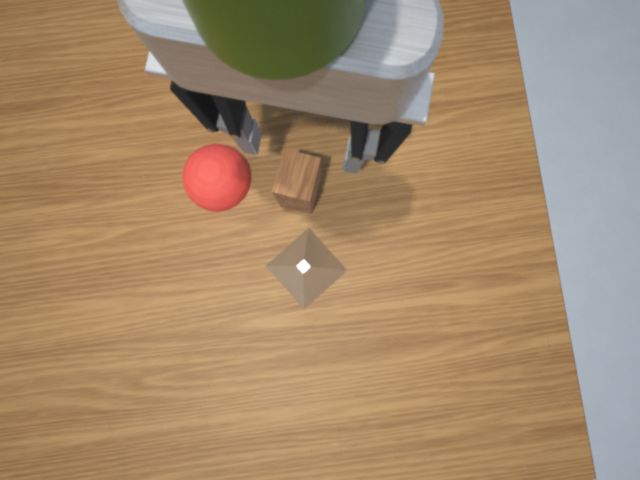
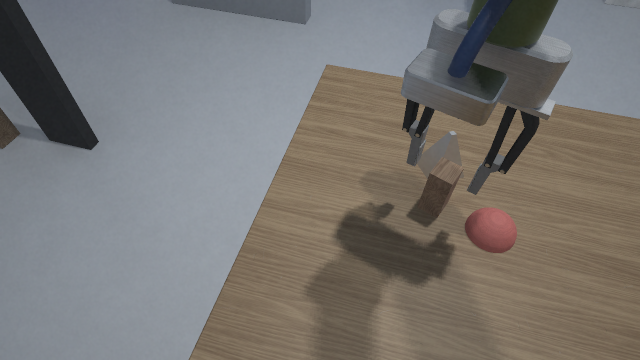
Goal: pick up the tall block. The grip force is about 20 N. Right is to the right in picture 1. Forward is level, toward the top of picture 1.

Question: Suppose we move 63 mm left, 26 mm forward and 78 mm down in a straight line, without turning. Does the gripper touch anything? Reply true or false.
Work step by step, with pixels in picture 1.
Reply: Path of the gripper's tip: (301, 152) to (236, 149)
Height above the table: 75 mm to -3 mm
After 28 mm, a finger hits the tall block at (320, 157).
Answer: true
